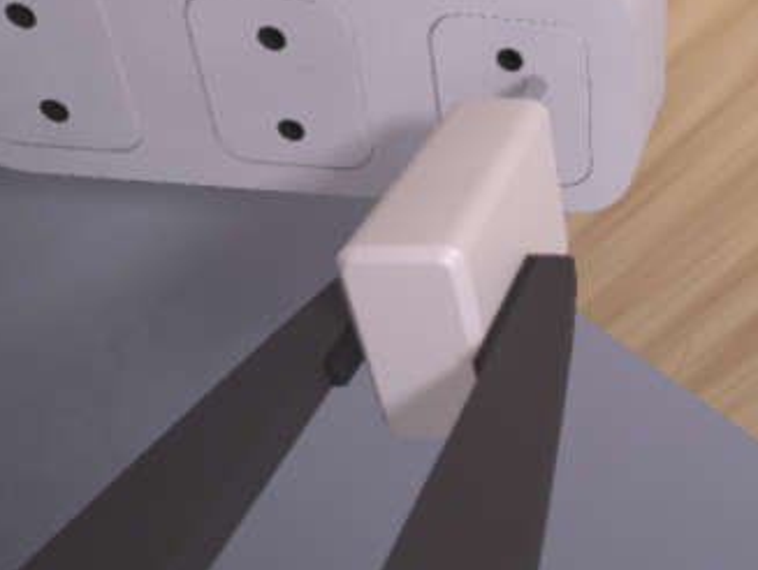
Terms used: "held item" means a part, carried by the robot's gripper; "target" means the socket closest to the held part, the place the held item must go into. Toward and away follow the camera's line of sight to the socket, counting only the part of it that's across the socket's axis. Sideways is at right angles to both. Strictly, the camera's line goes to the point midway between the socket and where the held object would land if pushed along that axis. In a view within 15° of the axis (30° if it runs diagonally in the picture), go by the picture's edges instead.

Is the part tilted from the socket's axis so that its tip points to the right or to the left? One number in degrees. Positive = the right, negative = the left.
-2

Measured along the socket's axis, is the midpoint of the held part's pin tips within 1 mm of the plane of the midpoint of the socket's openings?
yes

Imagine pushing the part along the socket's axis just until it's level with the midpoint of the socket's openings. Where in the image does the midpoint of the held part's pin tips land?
[542, 127]

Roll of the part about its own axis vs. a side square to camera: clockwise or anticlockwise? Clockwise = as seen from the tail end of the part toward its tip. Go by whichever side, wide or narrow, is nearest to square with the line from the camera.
anticlockwise

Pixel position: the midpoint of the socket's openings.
[513, 105]

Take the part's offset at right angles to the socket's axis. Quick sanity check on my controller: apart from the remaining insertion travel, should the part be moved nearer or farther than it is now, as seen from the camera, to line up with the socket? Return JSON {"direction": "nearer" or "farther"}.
{"direction": "nearer"}

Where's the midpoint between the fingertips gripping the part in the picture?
[474, 263]

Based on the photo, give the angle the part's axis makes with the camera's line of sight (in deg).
33°

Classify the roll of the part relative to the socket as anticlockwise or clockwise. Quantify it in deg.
anticlockwise, 5°

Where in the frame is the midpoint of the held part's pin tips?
[541, 128]

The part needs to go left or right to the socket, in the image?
Left

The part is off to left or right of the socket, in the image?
Right
